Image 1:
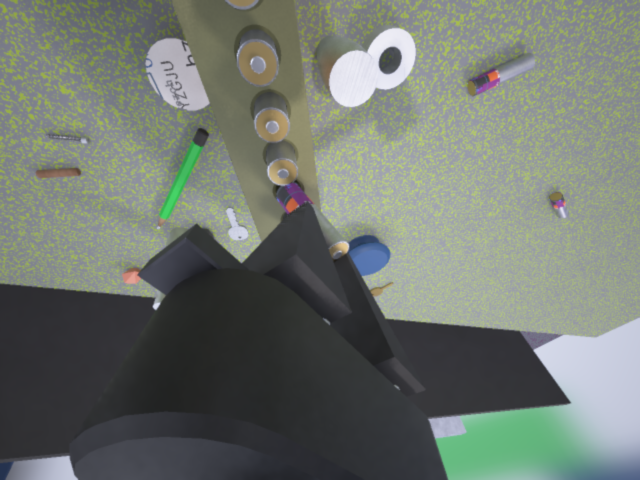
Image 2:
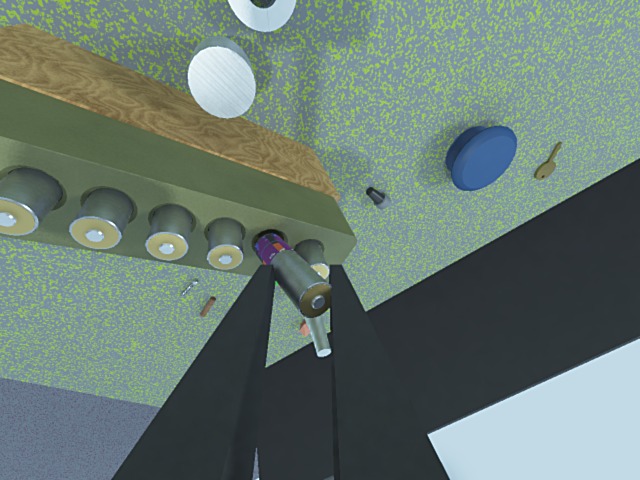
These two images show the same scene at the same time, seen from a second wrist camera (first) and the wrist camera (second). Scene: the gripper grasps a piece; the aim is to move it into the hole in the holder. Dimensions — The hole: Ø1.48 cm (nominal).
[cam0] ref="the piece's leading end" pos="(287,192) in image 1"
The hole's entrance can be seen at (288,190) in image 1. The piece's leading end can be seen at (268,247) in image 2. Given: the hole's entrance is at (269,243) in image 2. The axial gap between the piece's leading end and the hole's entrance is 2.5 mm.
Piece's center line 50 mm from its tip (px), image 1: (336,253)
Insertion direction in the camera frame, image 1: [-0.16, -0.70, 0.69]
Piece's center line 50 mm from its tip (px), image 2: (317,301)
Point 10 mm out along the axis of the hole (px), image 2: (272,256)
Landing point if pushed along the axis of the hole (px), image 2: (268,243)
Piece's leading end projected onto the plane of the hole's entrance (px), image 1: (287,190)
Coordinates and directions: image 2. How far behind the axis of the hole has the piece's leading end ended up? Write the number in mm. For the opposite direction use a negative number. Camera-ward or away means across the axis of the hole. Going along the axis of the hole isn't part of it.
0
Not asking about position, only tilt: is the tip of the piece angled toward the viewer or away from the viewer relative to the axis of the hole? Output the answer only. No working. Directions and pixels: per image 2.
Away
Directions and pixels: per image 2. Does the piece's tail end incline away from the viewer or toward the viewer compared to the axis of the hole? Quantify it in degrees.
Toward, 16°
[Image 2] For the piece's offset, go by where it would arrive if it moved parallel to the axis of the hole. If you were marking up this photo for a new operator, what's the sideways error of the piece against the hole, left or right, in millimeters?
Left, 1 mm
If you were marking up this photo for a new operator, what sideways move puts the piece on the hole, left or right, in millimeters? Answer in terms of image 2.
Right, 1 mm
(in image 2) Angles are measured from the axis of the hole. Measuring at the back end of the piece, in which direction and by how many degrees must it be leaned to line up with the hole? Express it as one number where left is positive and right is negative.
+15°
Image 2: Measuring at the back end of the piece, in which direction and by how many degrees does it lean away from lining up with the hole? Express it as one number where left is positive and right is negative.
-15°
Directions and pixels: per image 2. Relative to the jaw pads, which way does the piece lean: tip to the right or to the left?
Left
